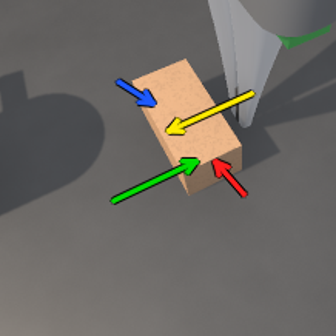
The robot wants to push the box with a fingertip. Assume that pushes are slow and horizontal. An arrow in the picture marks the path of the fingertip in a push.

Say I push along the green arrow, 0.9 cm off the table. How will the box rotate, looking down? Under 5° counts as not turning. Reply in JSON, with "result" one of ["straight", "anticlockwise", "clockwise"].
{"result": "anticlockwise"}
